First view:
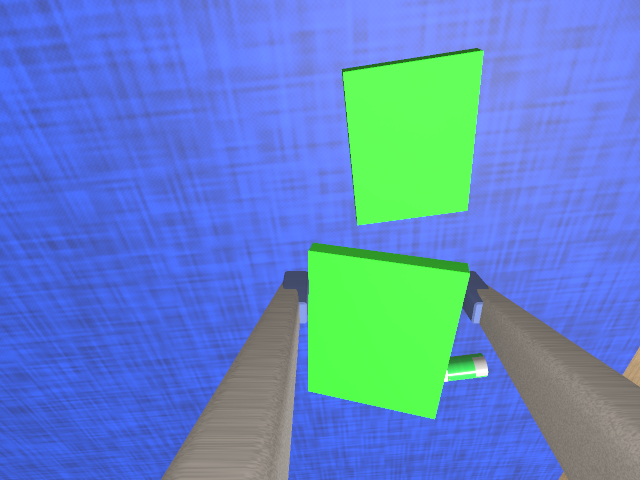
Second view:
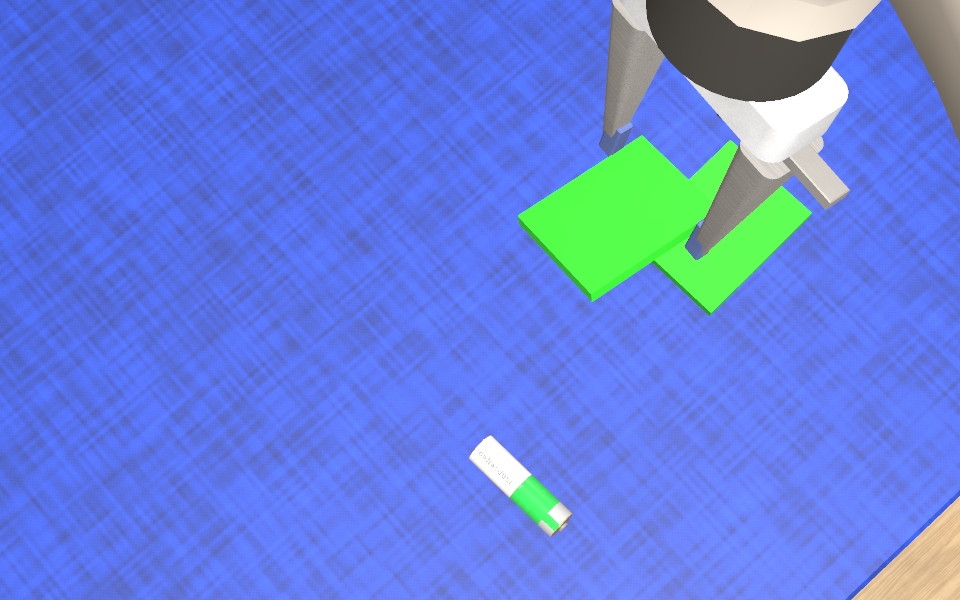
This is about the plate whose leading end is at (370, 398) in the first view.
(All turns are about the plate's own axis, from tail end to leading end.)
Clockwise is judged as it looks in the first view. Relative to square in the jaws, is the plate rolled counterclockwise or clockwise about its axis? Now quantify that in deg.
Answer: 14° clockwise
